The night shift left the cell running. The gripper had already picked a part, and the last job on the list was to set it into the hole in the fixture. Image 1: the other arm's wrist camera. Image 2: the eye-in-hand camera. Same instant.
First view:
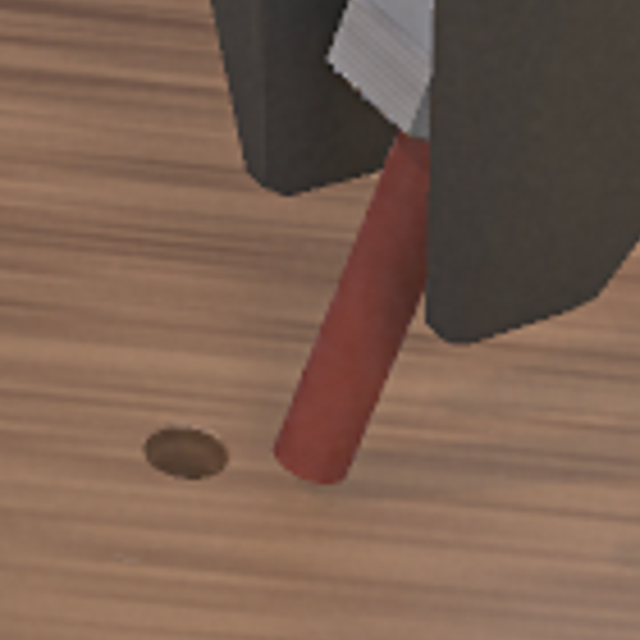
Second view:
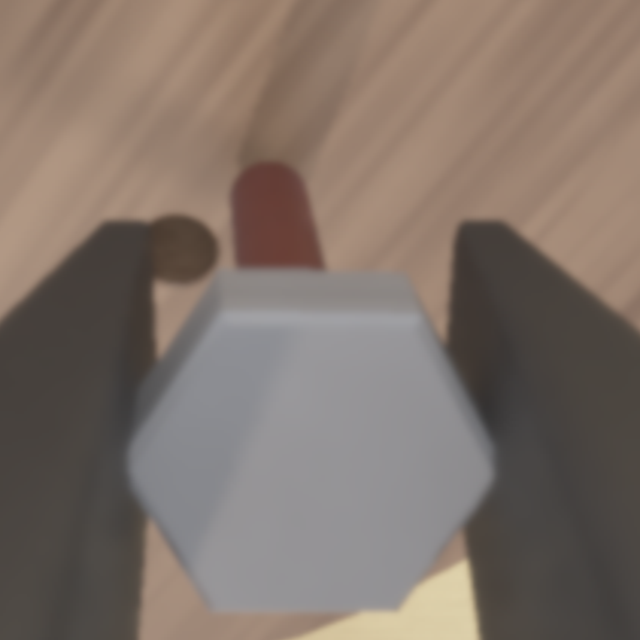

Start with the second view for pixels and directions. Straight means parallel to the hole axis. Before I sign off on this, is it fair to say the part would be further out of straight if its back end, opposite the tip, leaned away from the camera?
No
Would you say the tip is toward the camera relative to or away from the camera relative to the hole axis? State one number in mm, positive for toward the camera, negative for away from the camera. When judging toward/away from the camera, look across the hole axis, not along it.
6.1
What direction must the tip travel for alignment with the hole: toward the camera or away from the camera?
away
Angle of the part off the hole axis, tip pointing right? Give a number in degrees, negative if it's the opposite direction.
-2
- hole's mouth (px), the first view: [186, 450]
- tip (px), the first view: [310, 459]
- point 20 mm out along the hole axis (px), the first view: [221, 216]
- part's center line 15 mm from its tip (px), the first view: [382, 284]
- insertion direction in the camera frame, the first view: [-0.11, 0.80, 0.59]
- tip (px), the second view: [268, 198]
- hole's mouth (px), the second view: [176, 251]
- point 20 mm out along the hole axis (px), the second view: [158, 438]
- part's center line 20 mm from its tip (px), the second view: [289, 327]
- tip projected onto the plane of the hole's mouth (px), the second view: [268, 183]
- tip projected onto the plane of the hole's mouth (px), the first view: [306, 482]
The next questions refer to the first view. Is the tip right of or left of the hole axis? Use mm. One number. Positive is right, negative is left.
8.8
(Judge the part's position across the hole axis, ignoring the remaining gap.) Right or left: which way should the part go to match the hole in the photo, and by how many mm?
Left, 8.8 mm
